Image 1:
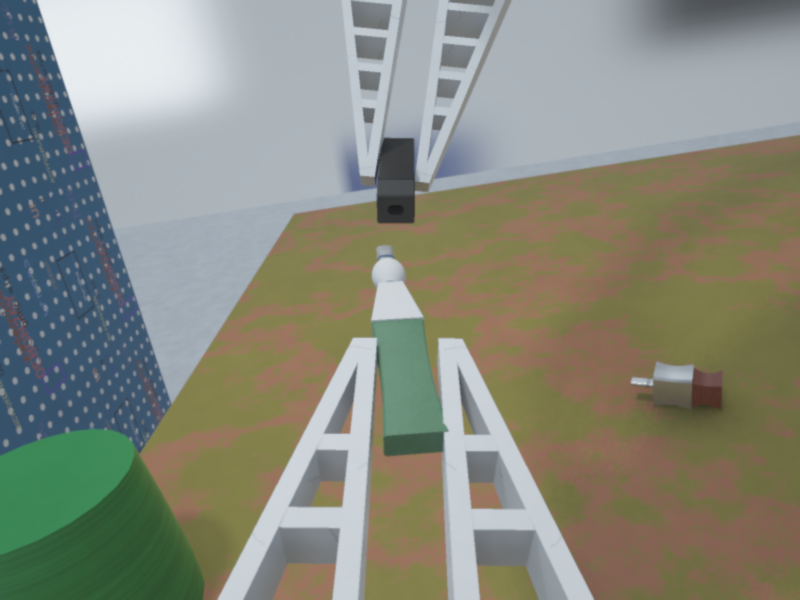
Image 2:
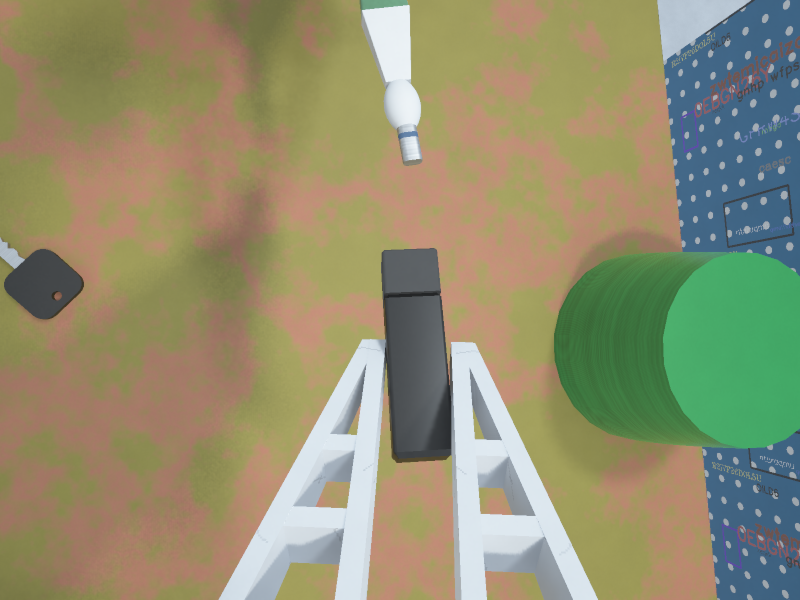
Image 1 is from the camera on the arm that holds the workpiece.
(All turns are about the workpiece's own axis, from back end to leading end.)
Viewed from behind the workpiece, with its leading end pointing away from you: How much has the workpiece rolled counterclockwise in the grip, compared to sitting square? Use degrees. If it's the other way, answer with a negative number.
0
